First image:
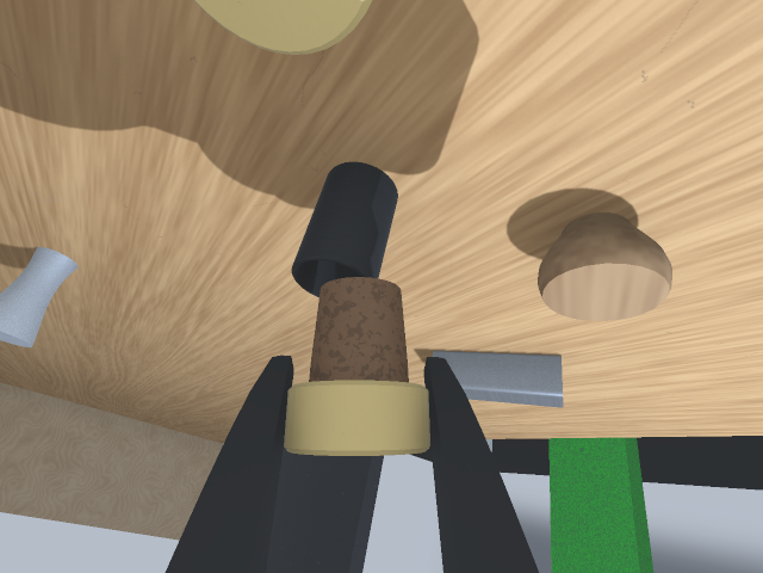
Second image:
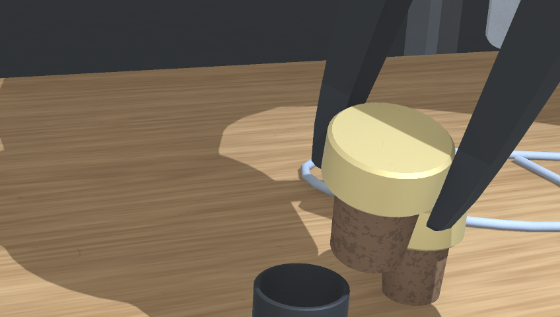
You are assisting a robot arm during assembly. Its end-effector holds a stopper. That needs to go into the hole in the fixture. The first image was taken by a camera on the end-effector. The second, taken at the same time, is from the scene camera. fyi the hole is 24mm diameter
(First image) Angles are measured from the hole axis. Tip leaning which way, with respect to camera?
Toward the camera.
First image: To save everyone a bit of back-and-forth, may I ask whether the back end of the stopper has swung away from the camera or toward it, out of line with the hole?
Away
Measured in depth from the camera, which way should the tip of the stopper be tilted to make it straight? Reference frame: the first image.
Away from the camera
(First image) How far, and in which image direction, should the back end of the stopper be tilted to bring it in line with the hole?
13° to the left
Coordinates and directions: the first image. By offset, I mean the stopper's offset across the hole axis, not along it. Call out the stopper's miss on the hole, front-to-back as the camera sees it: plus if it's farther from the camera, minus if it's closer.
-17.0 mm
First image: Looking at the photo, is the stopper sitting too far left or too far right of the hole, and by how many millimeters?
Too far right, 8.1 mm
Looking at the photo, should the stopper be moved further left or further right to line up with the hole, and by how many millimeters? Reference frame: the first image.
Further left, 8.1 mm
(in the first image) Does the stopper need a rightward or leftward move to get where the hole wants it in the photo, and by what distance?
Leftward, 8.1 mm
